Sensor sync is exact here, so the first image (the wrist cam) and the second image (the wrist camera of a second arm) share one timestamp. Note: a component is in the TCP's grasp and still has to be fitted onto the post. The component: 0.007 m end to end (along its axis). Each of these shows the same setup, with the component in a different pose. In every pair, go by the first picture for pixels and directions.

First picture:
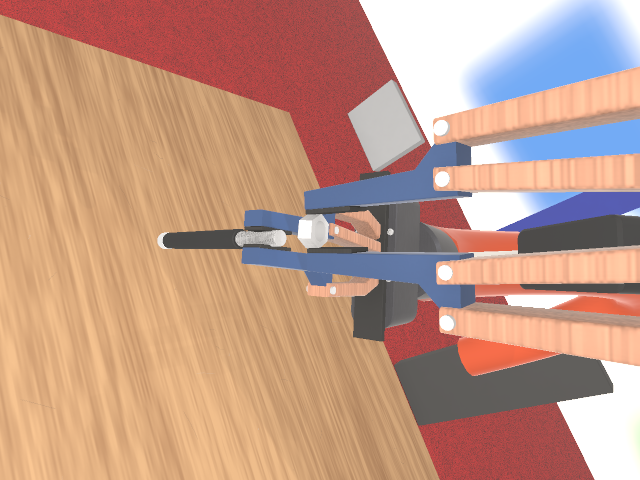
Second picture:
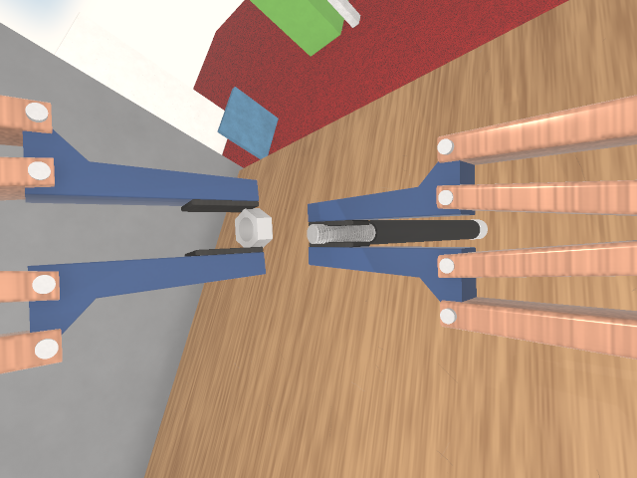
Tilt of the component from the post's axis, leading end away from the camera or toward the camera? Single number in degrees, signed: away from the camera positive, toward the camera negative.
-9.8
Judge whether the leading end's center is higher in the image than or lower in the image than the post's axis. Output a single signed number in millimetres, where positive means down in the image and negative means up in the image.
-2.9
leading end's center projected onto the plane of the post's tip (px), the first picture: [275, 232]

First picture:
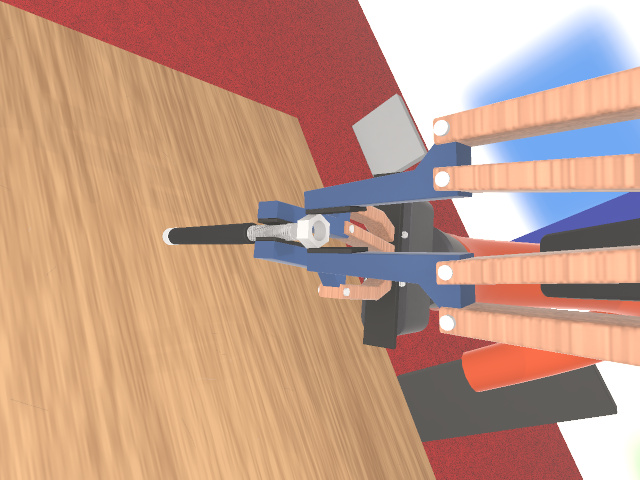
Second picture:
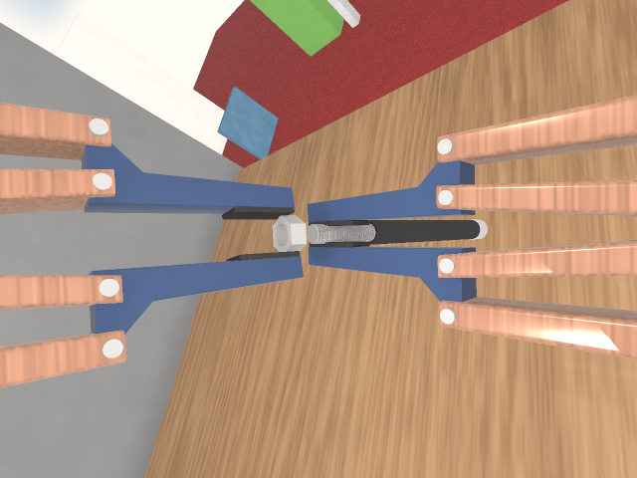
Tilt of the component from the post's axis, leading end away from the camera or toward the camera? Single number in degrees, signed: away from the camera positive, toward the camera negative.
0.0
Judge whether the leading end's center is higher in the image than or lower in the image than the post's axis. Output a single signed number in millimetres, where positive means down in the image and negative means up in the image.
0.0
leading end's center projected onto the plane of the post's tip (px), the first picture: [296, 231]

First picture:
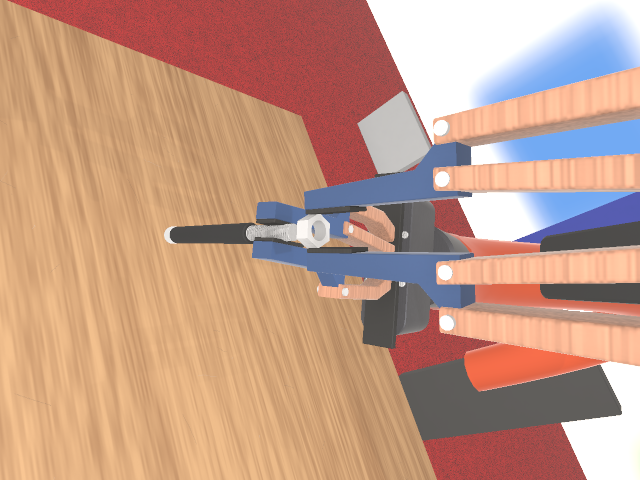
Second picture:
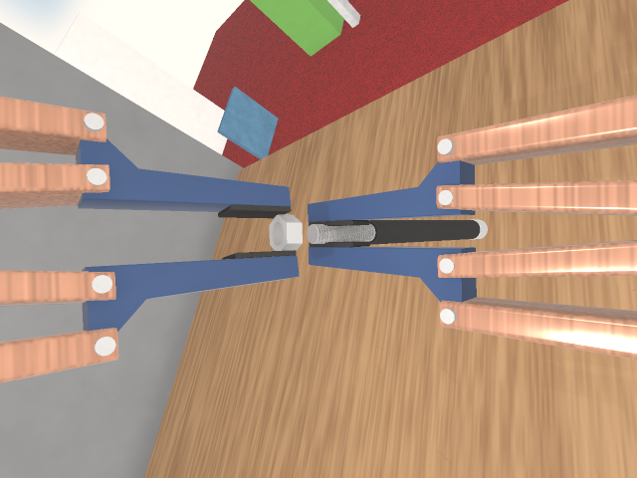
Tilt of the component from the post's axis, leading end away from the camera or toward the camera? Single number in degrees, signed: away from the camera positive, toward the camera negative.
1.1
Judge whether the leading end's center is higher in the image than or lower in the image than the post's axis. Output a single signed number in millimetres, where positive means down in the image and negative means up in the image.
-0.2
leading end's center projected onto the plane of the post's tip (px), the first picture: [294, 231]

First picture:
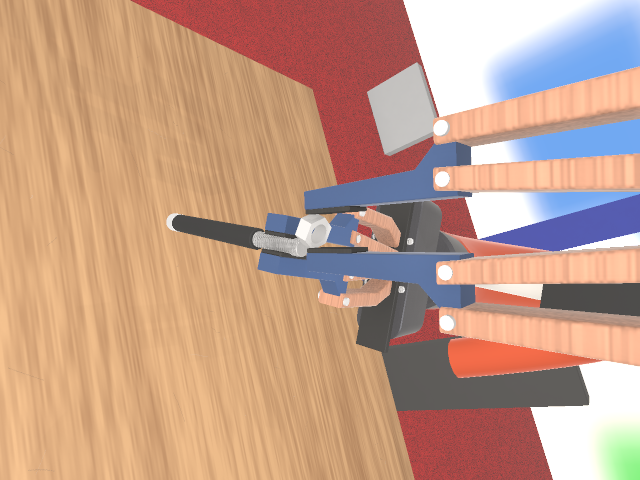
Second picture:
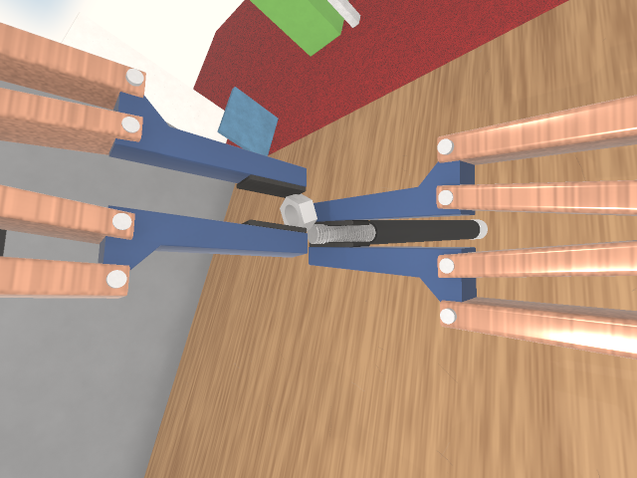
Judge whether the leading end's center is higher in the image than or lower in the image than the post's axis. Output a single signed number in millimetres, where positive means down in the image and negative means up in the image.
-9.0
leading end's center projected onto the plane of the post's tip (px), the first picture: [304, 227]

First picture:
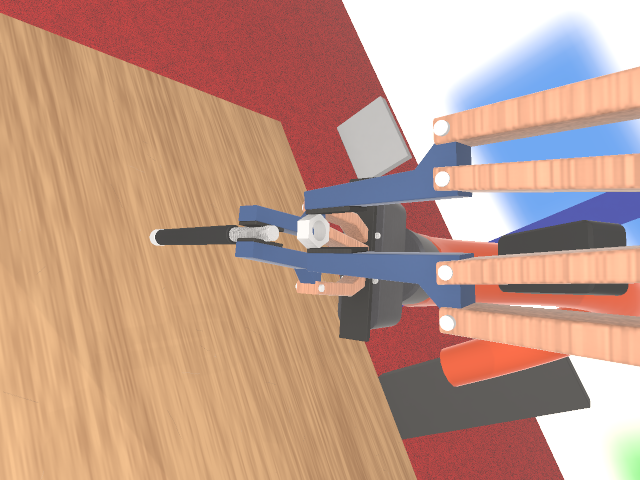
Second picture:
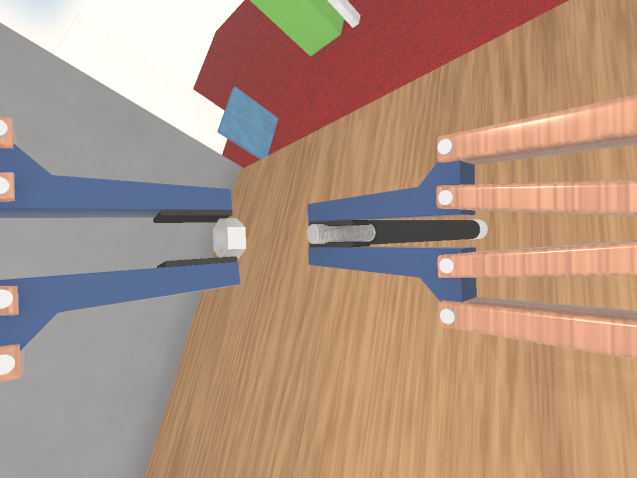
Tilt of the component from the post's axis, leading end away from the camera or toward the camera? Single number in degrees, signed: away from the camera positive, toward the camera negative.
-0.1
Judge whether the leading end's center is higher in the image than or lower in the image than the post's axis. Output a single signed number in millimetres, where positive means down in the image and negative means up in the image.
-0.2
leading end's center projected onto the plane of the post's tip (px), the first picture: [263, 233]

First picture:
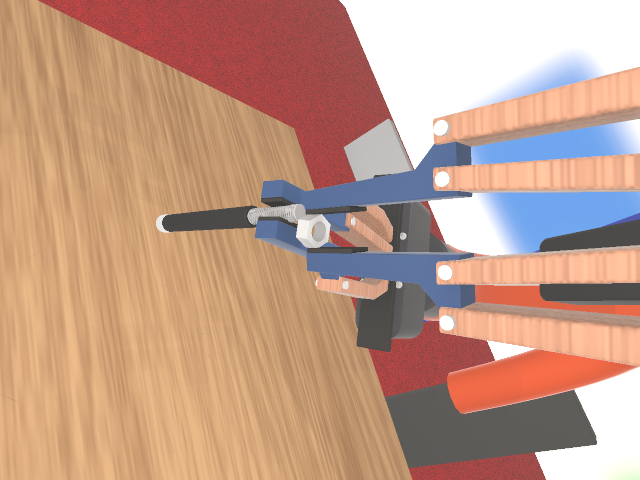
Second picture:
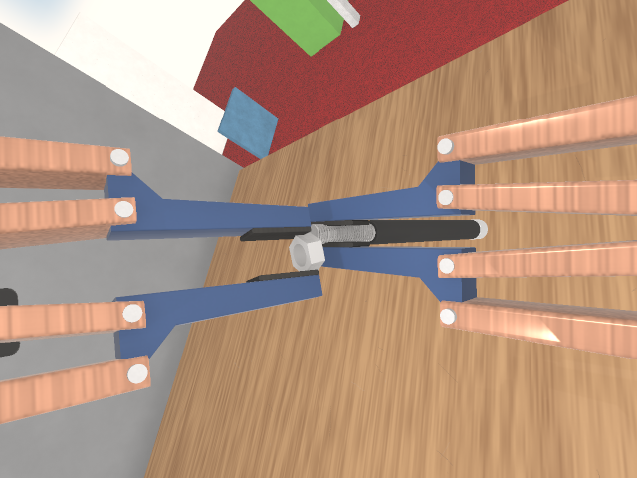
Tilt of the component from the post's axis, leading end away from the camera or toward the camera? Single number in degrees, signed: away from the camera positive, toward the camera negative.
3.5
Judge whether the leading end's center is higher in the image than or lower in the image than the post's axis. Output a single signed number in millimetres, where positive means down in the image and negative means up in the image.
7.4
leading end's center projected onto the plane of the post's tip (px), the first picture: [304, 230]
